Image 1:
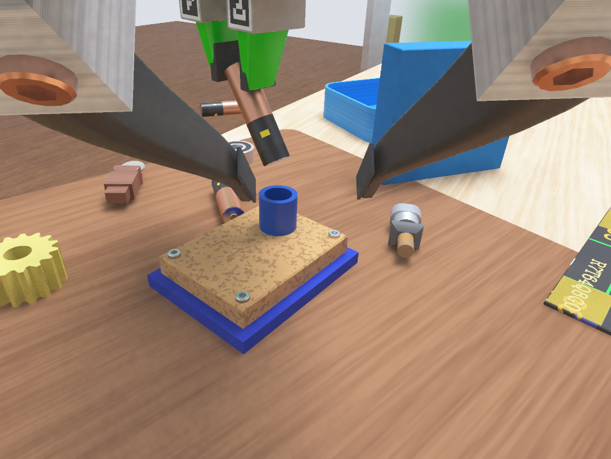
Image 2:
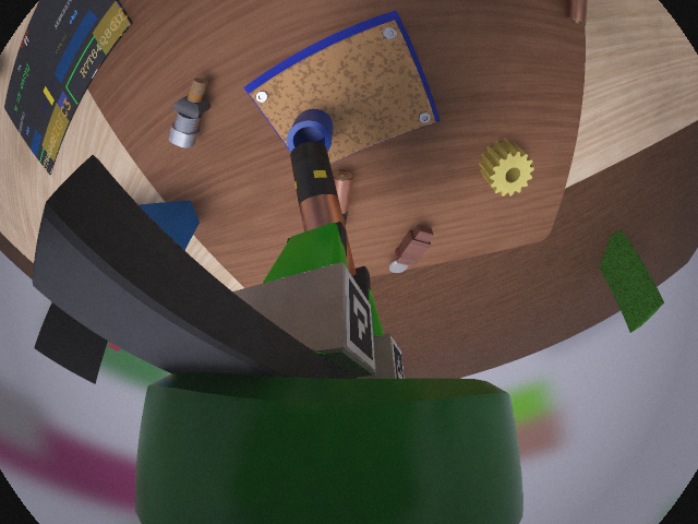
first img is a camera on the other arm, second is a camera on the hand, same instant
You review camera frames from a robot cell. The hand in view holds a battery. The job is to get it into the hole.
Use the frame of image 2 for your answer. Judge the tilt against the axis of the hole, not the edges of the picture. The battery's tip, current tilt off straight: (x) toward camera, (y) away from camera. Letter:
x
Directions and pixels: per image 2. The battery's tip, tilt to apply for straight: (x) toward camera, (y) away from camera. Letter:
y
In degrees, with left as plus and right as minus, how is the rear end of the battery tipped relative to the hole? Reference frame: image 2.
-22.1°
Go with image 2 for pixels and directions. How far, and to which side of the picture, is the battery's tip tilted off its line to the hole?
22.1° to the left
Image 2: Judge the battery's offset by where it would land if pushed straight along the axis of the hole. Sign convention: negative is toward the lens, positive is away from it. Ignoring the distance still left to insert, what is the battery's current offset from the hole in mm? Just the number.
-4.9
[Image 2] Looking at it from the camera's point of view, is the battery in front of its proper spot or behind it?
front
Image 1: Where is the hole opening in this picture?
(278, 193)
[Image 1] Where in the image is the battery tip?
(277, 161)
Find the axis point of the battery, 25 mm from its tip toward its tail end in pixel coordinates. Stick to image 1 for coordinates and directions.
(257, 114)
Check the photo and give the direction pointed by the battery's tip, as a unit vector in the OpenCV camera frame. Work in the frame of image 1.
[0.38, 0.92, 0.11]
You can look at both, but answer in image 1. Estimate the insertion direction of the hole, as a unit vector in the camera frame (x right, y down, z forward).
[-0.04, 0.85, 0.53]
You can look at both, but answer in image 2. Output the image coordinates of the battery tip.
(308, 151)
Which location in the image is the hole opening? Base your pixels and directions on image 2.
(308, 141)
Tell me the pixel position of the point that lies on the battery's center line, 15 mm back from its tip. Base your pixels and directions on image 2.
(315, 185)
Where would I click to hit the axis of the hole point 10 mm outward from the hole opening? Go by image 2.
(306, 150)
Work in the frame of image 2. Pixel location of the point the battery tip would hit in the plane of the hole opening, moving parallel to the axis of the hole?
(313, 132)
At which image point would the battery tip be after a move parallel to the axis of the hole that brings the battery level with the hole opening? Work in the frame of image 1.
(276, 198)
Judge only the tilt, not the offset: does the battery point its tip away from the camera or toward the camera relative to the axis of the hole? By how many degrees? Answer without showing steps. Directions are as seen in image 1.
26.3° toward
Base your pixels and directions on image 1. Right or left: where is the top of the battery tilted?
left
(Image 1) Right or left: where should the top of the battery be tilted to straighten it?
right
